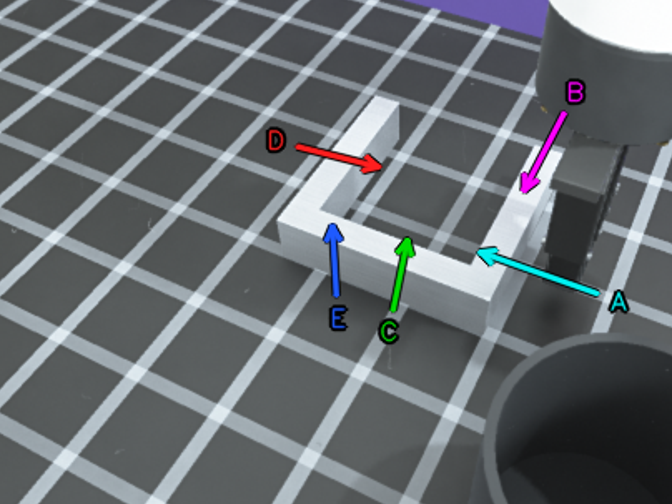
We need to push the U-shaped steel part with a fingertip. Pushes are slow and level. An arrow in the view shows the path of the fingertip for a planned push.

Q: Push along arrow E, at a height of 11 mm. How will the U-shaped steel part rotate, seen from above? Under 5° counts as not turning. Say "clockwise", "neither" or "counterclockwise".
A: clockwise
